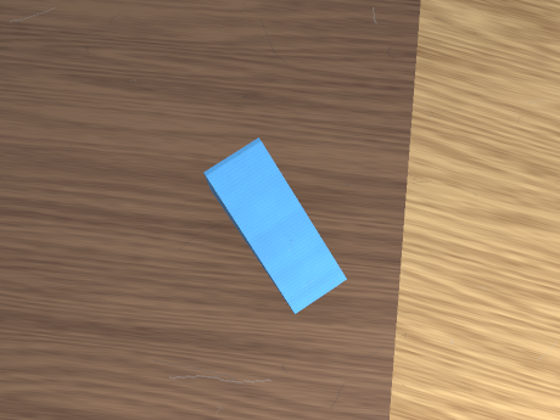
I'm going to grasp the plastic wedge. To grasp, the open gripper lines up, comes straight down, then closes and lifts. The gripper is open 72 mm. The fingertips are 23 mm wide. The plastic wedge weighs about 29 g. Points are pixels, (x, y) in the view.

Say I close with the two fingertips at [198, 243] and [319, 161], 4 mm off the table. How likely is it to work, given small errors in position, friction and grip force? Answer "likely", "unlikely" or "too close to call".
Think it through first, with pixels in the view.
Way in: clear.
The fingers overlap it by 18 mm from their tips.
Width at the pads: 30 mm
Once gripped, the pads press on it head-on.
Weight: about 29 g
Center of mass: [265, 213], 8 mm horizontally from the middle of where it's gripped
The pads can hold that.
Answer: likely
